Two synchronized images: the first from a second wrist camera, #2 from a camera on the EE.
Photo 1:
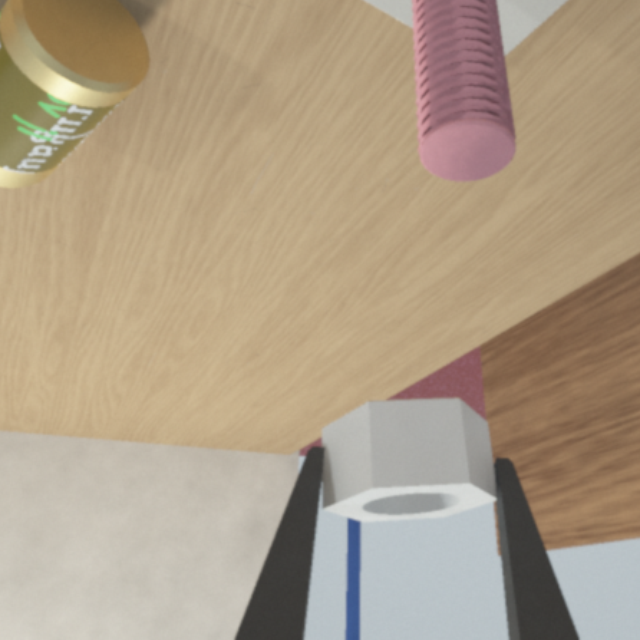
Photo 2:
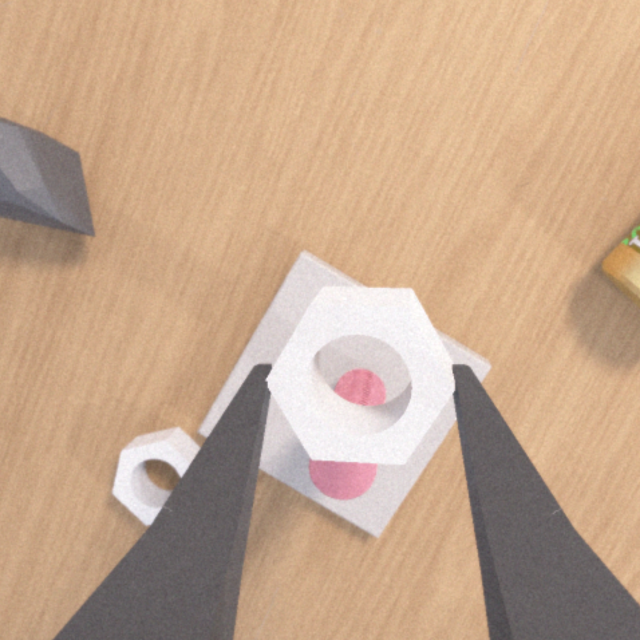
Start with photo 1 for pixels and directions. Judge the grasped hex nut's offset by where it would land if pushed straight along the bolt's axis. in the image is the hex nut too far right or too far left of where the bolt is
too far left
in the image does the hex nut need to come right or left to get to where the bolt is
right
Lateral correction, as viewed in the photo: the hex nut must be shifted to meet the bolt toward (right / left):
Right
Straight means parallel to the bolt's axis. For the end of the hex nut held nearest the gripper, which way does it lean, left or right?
right
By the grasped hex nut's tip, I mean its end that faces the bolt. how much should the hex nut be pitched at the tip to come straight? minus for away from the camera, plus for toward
+3°
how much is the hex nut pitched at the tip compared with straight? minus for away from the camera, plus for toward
-3°
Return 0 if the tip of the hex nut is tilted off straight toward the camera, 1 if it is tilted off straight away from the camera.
1
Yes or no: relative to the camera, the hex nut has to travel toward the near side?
Yes
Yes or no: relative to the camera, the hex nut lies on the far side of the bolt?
Yes
